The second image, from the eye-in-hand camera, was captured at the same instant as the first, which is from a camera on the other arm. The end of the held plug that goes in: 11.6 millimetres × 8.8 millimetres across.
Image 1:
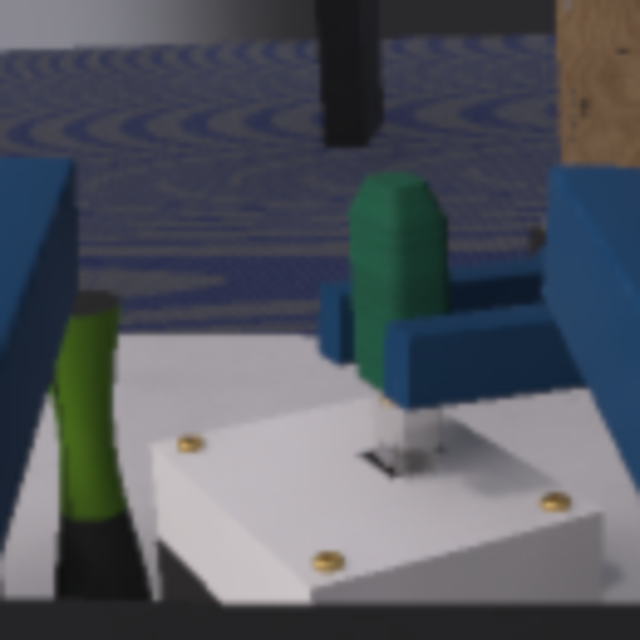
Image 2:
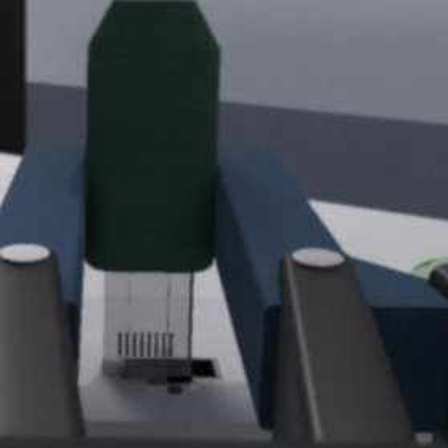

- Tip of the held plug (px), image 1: (407, 465)
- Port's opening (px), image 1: (394, 461)
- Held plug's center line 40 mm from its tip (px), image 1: (398, 235)
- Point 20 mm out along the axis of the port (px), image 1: (389, 349)
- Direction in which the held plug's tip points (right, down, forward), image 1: [0.07, 0.96, 0.25]
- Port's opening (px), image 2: (170, 367)
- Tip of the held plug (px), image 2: (145, 368)
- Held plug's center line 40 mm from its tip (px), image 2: (152, 72)
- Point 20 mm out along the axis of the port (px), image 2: (174, 224)
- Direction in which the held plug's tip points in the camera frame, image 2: [-0.01, 0.98, 0.21]
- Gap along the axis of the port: 0 mm
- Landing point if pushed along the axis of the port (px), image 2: (145, 369)
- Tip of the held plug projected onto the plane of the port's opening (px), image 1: (407, 466)
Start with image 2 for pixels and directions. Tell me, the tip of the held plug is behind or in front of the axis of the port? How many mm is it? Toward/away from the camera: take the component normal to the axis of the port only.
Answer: In front, 1 mm
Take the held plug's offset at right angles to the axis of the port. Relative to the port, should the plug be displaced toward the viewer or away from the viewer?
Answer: Away from the viewer
